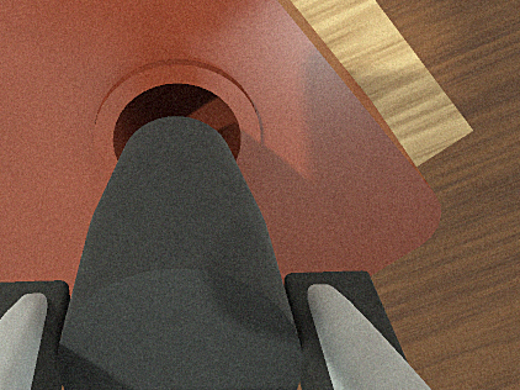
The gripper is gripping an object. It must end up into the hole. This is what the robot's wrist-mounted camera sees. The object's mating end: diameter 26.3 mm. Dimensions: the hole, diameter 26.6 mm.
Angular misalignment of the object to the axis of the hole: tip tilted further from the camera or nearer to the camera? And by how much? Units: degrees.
Further, 1 degree
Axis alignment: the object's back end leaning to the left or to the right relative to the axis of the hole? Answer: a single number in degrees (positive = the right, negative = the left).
-1
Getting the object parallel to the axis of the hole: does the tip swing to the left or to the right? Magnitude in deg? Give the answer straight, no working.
Left, 1 degree
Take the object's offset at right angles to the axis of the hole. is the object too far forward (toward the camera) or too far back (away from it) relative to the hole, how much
too far forward, 5.7 mm
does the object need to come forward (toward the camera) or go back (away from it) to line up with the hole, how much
back, 5.7 mm
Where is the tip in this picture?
x=176, y=166
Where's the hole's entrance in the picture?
x=176, y=141
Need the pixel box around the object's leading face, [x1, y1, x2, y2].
[120, 116, 232, 212]
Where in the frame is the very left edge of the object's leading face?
x=121, y=167
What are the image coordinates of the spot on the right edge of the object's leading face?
x=232, y=164
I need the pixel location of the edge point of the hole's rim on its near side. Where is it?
x=174, y=83
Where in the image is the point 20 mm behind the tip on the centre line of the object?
x=177, y=237
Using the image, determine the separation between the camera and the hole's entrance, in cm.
13.3 cm
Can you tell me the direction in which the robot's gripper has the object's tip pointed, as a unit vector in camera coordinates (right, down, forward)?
[0.03, -0.38, 0.92]
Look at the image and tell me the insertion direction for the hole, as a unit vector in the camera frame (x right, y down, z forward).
[0.02, -0.40, 0.92]
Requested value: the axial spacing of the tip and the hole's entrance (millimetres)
18.6 mm
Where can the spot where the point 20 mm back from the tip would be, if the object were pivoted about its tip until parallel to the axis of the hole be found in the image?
x=179, y=238
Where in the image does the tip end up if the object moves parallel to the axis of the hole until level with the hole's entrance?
x=174, y=117
